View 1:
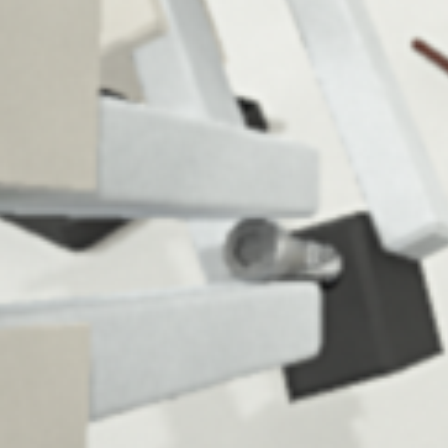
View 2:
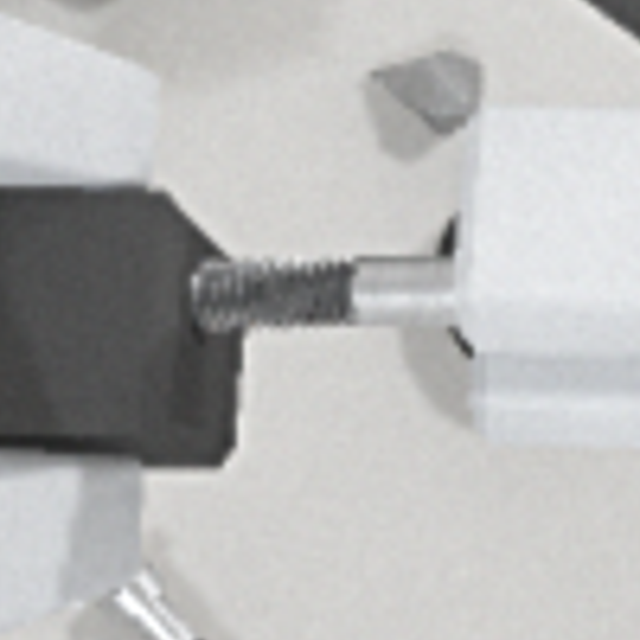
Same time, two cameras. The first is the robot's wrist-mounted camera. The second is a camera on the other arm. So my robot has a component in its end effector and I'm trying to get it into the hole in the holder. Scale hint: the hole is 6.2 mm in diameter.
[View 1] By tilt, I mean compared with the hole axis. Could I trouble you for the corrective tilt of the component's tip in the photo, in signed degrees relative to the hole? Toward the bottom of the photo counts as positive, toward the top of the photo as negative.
-6°
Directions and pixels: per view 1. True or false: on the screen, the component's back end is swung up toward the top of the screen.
True
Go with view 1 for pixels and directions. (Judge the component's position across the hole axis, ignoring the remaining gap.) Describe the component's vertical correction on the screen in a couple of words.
Move it down
